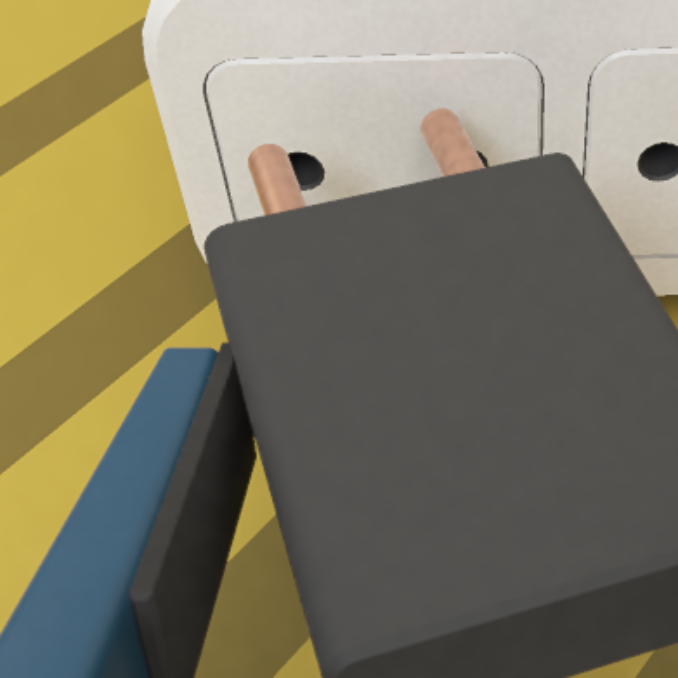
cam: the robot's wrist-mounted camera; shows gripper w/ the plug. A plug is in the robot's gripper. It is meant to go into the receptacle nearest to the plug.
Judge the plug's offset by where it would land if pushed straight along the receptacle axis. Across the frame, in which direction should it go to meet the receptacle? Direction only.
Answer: right
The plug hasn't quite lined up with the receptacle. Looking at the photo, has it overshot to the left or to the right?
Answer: It has overshot to the left.
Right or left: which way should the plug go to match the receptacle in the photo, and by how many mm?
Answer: Right, 3.4 mm
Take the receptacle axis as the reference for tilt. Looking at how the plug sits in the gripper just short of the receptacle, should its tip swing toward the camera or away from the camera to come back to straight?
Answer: Its tip should swing 3° toward the camera.
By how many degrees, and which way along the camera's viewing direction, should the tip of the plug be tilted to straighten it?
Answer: 3° toward the camera
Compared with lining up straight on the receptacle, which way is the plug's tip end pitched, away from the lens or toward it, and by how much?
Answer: Away from the lens, 3°
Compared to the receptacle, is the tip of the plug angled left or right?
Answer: Left.
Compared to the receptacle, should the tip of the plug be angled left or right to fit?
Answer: Right.
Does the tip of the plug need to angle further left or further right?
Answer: Further right
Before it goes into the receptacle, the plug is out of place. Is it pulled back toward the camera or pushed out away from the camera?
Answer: Pulled back
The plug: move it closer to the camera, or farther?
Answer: Farther
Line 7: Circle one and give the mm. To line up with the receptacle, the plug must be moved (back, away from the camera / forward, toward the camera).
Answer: Back, away from the camera, 7.4 mm
